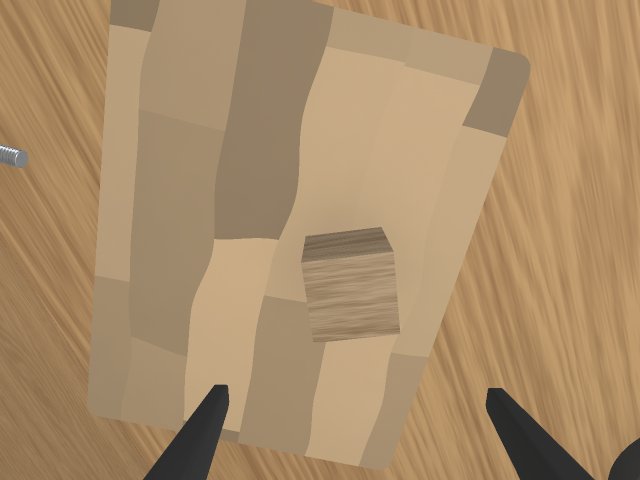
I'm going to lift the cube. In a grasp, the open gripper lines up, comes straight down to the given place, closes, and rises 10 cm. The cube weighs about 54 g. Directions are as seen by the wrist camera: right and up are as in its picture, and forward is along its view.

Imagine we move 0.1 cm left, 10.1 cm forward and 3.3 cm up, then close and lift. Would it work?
Yes

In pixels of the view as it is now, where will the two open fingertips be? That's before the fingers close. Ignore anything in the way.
(267, 267) and (409, 268)
